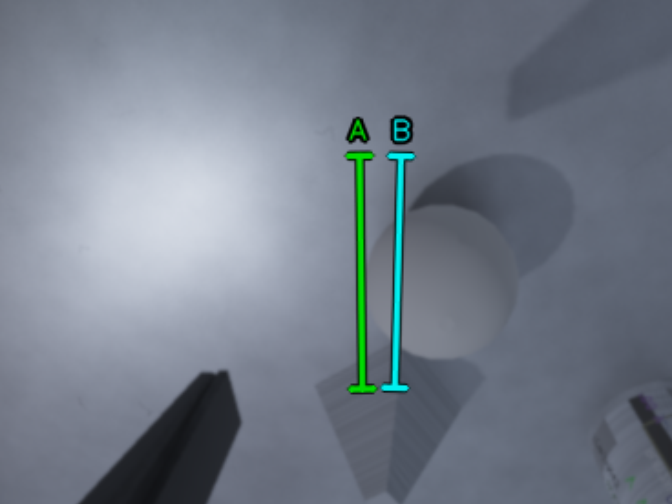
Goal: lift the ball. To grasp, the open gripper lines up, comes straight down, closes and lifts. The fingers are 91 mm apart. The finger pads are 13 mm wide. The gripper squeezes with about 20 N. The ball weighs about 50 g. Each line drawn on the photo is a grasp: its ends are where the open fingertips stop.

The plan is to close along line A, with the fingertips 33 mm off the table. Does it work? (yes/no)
no
